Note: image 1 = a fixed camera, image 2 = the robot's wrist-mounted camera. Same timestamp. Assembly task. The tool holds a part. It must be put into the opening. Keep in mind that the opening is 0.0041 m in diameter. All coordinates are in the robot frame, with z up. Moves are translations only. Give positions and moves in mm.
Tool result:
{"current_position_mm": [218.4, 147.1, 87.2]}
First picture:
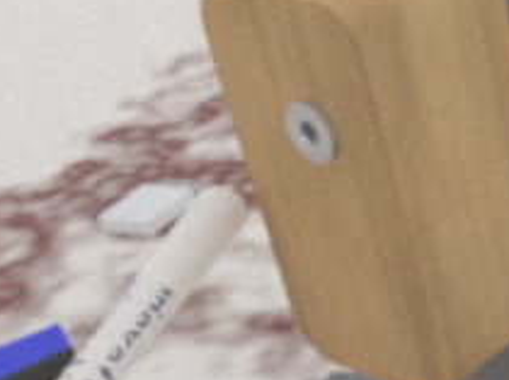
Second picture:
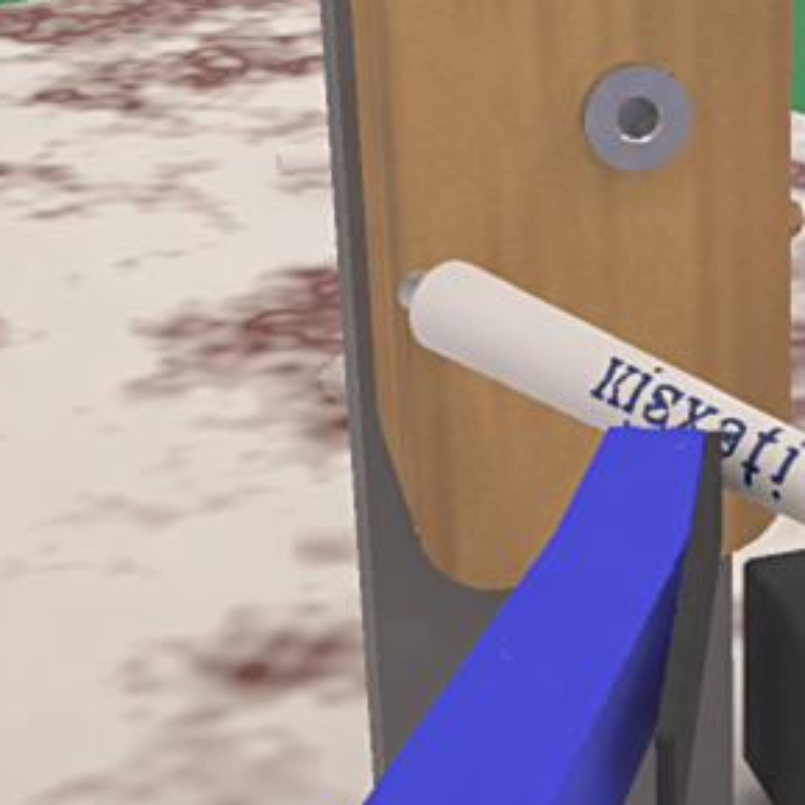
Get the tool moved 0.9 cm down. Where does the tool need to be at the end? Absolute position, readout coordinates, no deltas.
[218.4, 147.1, 78.2]
